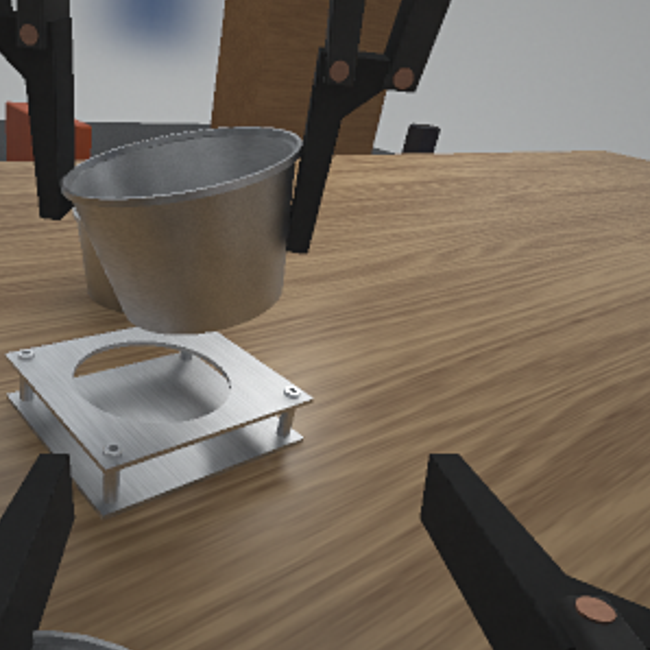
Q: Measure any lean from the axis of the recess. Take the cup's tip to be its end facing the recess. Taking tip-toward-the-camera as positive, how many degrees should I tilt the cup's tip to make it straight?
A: 3 degrees

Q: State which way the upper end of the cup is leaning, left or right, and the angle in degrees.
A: Left, 16 degrees

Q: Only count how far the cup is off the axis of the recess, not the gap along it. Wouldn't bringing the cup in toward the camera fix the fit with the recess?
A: No

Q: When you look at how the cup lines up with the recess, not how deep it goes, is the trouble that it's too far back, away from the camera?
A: No

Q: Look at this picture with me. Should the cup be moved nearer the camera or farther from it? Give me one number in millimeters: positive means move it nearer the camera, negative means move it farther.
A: -5.4 mm

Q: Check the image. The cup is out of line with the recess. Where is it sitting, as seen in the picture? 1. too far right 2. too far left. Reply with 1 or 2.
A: 1
